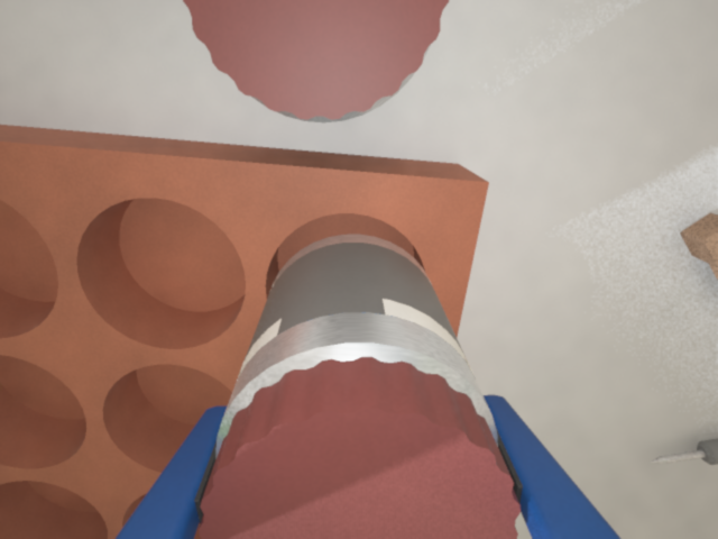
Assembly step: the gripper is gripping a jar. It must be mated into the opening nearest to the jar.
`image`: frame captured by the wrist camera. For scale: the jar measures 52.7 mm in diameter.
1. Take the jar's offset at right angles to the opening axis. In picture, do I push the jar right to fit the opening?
No

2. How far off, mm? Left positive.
-2 mm

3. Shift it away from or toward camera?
Toward
